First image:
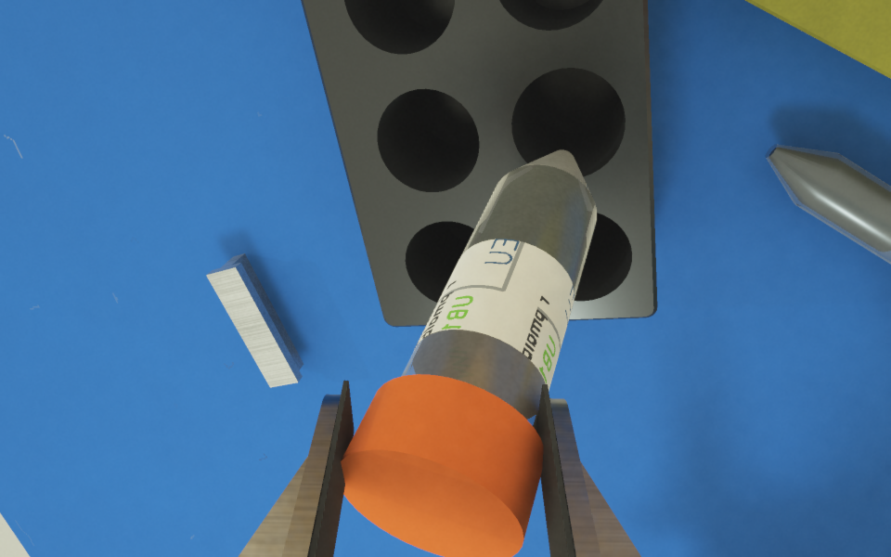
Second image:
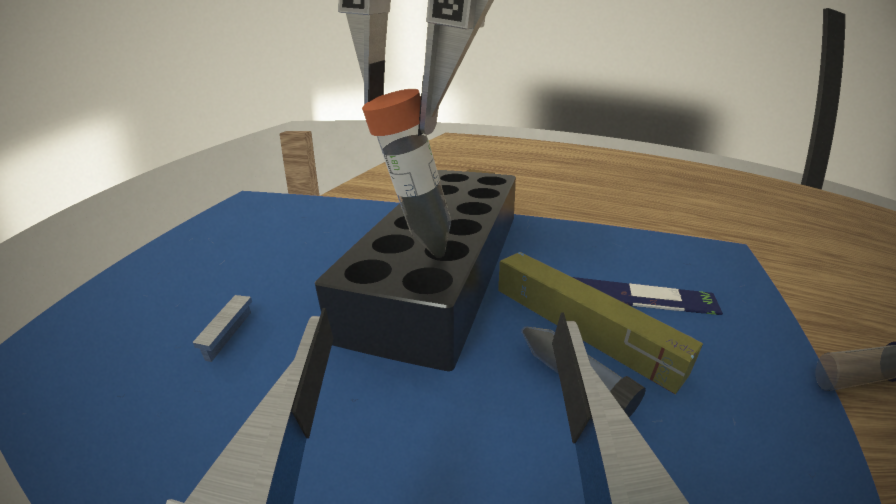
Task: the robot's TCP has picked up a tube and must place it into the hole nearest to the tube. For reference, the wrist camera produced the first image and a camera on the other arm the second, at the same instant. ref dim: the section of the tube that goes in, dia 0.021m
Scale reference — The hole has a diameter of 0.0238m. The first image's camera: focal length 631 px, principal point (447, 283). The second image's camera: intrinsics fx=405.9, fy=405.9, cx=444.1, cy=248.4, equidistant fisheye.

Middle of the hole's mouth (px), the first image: (567, 125)
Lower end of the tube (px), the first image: (562, 160)
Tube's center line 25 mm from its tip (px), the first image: (535, 229)
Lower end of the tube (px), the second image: (439, 254)
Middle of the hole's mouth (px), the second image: (446, 250)
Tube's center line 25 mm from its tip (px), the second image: (427, 214)
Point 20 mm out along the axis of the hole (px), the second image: (446, 215)
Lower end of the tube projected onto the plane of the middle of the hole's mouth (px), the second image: (439, 256)
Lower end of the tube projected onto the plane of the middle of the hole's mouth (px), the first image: (562, 159)

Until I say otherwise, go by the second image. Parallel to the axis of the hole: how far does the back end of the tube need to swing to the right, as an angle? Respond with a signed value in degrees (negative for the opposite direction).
13

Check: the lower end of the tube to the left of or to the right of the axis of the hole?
Left

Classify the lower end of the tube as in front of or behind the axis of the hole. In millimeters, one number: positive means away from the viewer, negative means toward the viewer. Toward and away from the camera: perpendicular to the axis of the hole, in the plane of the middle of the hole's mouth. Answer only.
-6.3

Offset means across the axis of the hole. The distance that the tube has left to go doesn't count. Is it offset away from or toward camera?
Toward

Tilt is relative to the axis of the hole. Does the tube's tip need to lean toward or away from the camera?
It needs to lean toward the camera.

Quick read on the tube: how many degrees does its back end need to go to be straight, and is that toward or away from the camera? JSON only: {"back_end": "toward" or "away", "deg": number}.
{"back_end": "away", "deg": 9}

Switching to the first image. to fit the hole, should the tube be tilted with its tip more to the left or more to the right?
left
